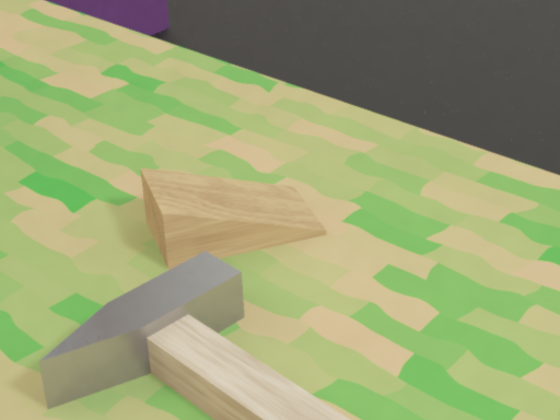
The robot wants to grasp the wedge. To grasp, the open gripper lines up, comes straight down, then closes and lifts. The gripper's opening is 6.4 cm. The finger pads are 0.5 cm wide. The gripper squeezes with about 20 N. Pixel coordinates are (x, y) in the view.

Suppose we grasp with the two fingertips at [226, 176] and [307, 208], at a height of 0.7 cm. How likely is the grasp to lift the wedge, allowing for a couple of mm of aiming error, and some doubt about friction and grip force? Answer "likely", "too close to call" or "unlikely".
unlikely
